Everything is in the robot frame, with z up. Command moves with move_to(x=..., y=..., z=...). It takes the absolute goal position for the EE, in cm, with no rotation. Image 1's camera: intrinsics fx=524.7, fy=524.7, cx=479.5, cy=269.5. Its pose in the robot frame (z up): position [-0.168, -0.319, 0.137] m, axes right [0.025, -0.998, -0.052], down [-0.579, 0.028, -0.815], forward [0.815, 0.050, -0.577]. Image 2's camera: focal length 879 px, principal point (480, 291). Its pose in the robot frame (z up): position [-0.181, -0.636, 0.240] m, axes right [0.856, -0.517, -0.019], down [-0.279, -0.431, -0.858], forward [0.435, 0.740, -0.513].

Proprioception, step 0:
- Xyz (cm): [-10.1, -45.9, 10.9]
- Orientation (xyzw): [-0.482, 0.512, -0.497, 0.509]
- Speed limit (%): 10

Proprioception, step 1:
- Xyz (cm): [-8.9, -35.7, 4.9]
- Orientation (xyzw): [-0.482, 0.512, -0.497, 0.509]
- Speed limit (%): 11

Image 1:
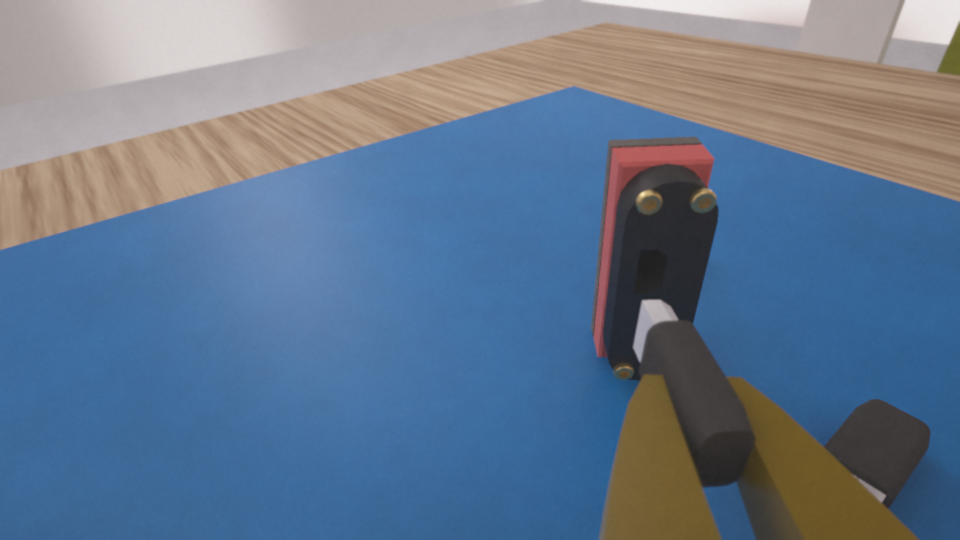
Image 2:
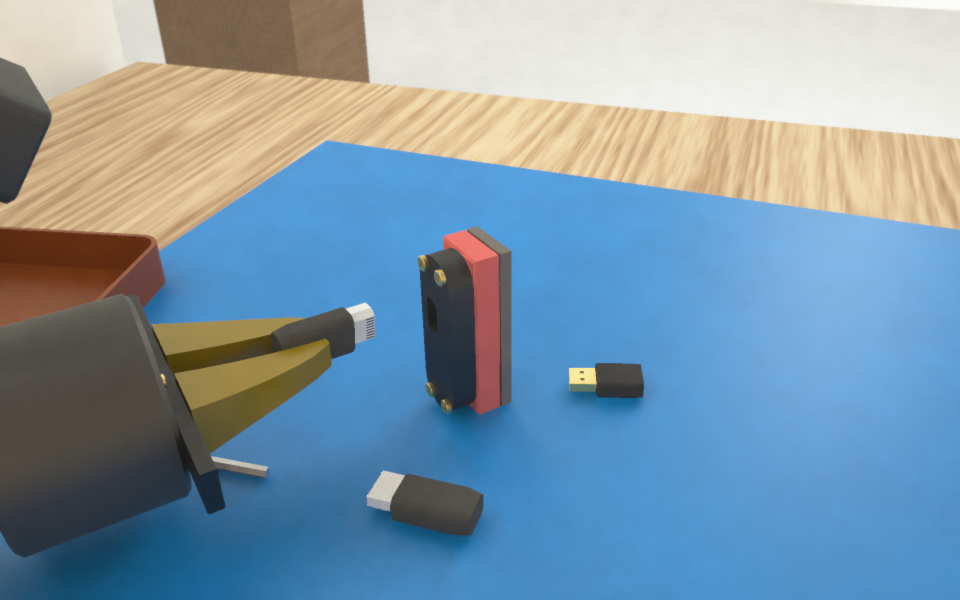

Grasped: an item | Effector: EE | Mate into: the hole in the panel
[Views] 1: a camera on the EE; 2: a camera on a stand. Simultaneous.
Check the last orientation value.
[-0.482, 0.512, -0.497, 0.509]

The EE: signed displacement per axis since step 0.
[1.2, 10.2, -6.0]

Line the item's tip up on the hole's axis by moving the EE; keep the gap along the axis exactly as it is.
move_to(x=-8.9, y=-36.3, z=4.7)
